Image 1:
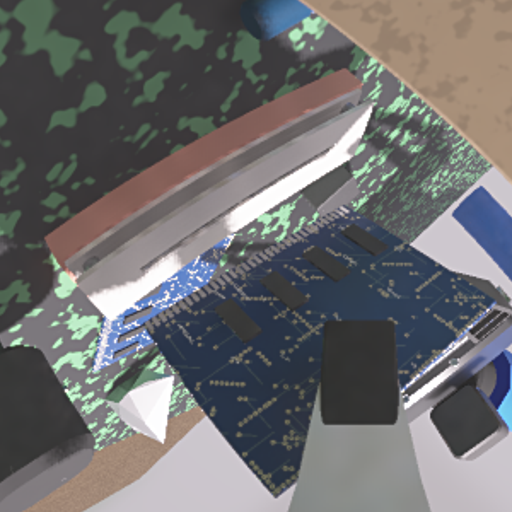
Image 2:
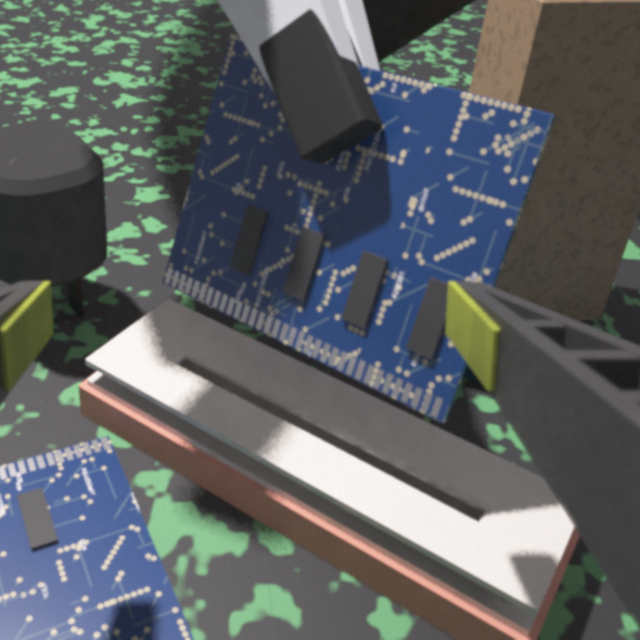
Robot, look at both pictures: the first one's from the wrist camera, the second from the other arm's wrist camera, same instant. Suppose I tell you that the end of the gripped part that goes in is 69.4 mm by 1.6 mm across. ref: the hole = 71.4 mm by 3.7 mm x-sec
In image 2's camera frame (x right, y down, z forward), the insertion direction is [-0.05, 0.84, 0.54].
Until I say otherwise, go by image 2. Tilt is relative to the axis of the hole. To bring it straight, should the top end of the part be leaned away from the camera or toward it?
Lean it 23 degrees toward the camera.
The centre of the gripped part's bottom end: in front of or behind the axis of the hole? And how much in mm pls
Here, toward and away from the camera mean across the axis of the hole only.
Behind, 5.3 mm
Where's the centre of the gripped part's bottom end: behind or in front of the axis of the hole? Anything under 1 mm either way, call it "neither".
Behind
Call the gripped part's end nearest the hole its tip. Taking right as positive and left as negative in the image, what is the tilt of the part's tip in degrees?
-10°
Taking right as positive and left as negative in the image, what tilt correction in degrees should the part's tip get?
10°
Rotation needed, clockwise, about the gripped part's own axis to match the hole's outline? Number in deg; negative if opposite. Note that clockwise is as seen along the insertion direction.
-6
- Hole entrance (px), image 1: (243, 203)
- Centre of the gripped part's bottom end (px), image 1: (251, 259)
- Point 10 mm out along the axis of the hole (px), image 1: (263, 227)
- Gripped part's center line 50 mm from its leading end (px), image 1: (383, 372)
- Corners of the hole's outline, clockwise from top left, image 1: (140, 269), (333, 146), (331, 153), (143, 274)
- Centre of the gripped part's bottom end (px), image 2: (288, 344)
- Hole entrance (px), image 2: (317, 427)
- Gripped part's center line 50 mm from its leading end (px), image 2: (364, 100)
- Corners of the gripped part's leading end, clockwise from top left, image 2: (166, 285), (171, 285), (439, 418), (435, 420)
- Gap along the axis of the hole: 16.3 mm
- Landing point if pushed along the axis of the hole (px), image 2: (282, 404)
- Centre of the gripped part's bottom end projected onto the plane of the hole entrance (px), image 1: (217, 218)
